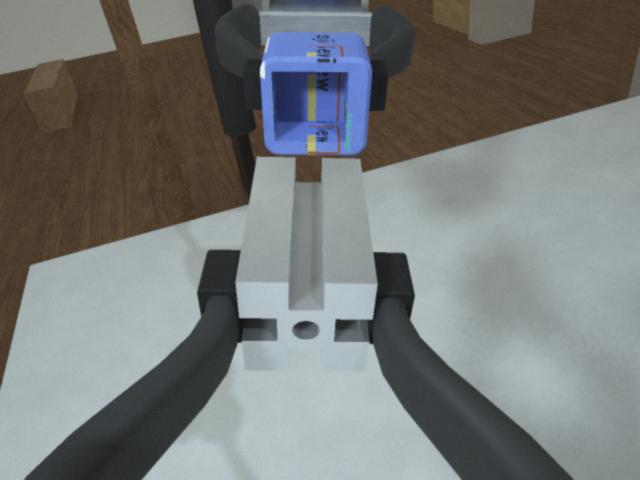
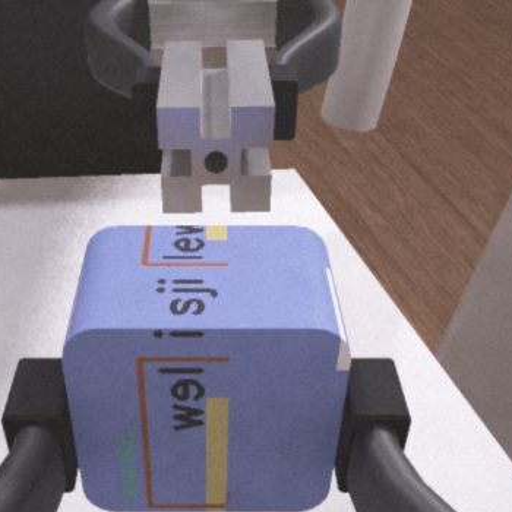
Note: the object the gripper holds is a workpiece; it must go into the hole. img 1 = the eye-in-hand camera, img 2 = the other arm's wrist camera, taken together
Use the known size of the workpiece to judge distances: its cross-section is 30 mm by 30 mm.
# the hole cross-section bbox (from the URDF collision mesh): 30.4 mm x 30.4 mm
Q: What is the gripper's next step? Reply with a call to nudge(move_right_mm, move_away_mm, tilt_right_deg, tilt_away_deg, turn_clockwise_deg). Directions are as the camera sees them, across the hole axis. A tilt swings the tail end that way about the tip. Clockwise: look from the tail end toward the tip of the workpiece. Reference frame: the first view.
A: nudge(0.2, 0.0, 0, 0, -1)
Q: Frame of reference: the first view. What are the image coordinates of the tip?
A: [308, 200]
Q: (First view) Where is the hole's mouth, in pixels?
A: [310, 108]
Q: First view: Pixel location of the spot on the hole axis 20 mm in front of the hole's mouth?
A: [309, 130]
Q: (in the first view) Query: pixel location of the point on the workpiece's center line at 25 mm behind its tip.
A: [307, 252]
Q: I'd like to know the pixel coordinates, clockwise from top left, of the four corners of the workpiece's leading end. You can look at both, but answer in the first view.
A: [257, 156], [360, 158], [353, 239], [261, 237]
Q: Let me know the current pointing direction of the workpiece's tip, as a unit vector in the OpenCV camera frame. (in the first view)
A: [-0.01, -0.64, 0.77]
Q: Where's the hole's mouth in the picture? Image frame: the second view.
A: [218, 312]
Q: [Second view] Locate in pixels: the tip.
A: [216, 162]
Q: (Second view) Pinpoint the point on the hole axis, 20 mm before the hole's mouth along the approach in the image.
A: [217, 258]
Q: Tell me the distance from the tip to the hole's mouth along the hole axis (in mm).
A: 67
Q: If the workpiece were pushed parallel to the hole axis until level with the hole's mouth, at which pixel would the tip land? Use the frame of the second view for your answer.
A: [219, 312]
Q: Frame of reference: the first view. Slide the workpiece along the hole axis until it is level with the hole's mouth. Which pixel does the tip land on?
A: [309, 108]
